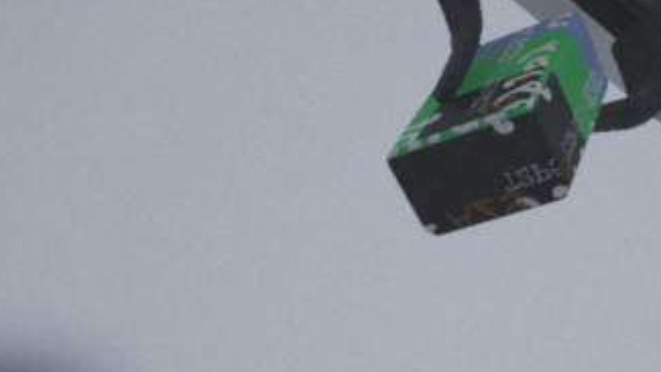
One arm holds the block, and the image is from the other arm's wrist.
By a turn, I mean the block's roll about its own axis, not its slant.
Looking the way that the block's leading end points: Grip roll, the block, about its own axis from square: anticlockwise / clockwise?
Anticlockwise

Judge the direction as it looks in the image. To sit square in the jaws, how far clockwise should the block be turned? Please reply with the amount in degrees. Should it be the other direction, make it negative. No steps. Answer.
-25

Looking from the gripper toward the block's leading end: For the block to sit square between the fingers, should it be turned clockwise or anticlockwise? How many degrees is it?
Clockwise, 25°
